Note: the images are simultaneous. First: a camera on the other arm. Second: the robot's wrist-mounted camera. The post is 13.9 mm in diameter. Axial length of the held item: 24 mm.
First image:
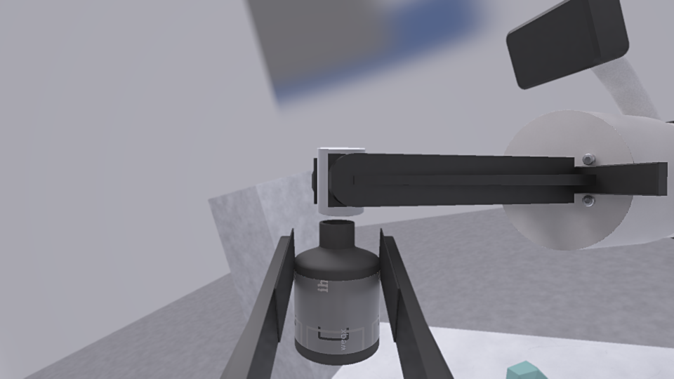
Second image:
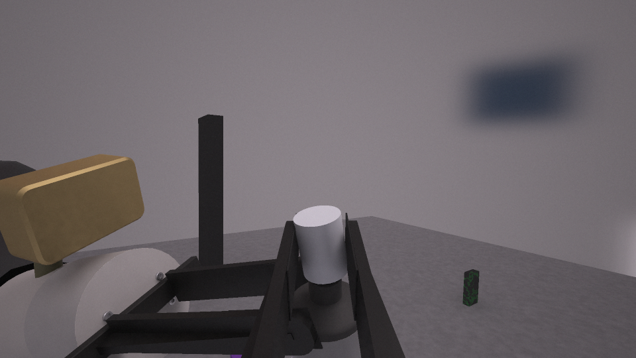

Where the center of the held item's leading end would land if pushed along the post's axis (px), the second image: (326, 278)
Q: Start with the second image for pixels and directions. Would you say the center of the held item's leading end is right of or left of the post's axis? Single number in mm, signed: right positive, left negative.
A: +1
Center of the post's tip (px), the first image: (336, 221)
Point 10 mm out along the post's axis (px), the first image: (336, 195)
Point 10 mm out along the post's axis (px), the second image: (323, 254)
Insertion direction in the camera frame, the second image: [0.05, 0.94, 0.33]
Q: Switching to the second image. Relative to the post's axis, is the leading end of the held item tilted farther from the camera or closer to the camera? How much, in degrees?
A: 1° closer
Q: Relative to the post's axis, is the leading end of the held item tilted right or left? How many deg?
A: 6° right
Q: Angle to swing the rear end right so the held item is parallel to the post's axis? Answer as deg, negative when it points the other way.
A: +6
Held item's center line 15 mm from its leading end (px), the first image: (341, 172)
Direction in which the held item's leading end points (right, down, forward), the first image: [-0.01, 0.99, 0.16]
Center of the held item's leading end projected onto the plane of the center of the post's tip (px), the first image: (340, 221)
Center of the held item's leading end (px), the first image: (340, 211)
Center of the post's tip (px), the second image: (324, 275)
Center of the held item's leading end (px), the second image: (326, 270)
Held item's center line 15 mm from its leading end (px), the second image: (320, 236)
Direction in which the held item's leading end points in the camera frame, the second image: [0.15, 0.94, 0.30]
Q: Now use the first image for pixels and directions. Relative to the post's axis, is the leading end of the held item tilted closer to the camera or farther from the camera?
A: Farther
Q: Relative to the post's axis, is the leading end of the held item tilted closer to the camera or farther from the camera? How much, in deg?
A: 6° farther
